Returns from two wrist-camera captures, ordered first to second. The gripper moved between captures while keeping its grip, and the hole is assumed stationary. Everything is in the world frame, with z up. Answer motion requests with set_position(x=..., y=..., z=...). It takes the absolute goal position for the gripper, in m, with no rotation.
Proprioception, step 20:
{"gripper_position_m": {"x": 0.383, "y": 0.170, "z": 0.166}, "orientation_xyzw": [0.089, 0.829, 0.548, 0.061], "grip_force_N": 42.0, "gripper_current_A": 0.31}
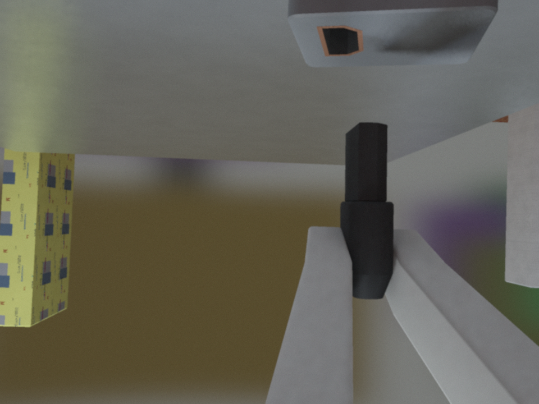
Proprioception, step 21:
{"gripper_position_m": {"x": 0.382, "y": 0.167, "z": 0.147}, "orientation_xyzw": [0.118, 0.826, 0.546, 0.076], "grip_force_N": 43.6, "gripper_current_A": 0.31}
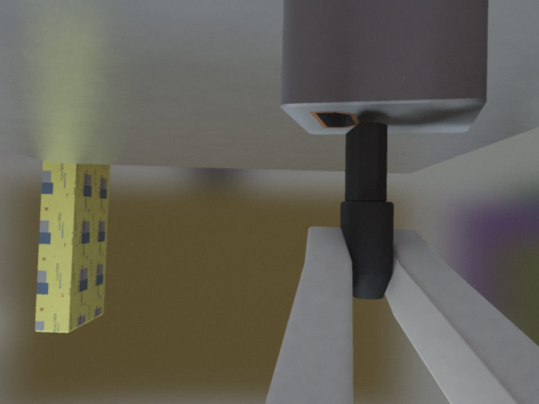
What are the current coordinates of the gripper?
{"x": 0.382, "y": 0.167, "z": 0.147}
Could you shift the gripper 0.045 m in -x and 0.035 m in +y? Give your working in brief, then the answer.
Now at {"x": 0.382, "y": 0.167, "z": 0.147}
Move by {"x": -0.045, "y": 0.035, "z": 0.000}
x: 0.382 - 0.045 = 0.337
y: 0.167 + 0.035 = 0.202
z: 0.147 + 0.000 = 0.147
Answer: set_position(x=0.337, y=0.202, z=0.147)
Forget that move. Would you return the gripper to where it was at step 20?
set_position(x=0.383, y=0.170, z=0.166)
